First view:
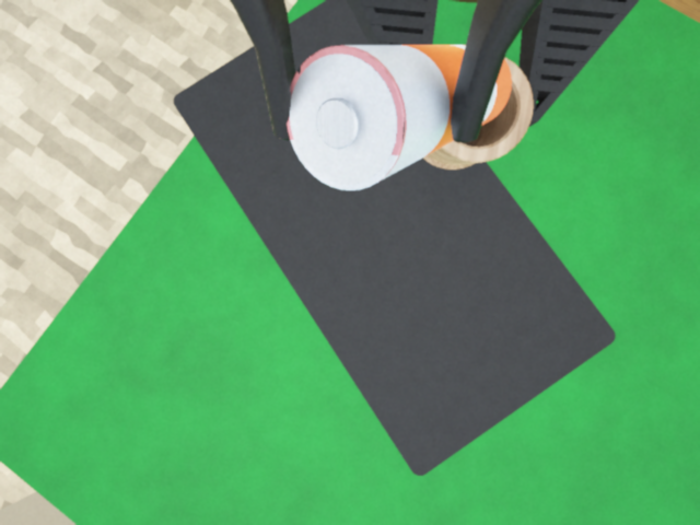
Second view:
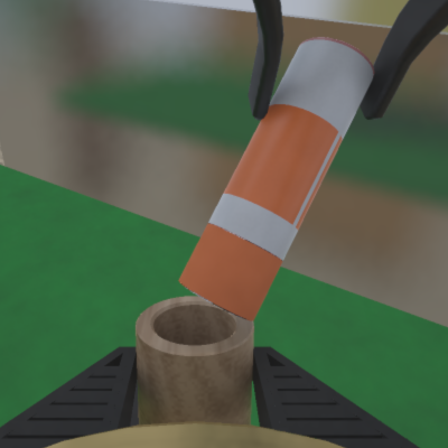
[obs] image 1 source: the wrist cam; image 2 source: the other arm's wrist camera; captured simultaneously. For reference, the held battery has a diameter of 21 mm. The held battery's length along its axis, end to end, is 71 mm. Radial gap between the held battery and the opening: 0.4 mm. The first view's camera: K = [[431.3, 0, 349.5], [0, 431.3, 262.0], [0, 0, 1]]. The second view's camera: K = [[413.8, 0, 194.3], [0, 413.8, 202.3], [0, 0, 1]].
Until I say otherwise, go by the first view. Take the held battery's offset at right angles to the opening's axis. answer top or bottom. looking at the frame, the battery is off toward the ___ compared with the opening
top
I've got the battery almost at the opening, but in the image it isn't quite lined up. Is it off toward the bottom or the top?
top
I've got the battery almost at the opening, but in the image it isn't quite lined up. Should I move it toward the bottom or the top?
bottom
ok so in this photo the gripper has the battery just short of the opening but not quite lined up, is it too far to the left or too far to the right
too far to the left
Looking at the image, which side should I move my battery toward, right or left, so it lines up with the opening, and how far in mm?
Right, 4.6 mm
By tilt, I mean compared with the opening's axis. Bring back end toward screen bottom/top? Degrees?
Toward screen top, 13°
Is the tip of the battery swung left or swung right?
It's swung right.
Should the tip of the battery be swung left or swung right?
It should be swung left.
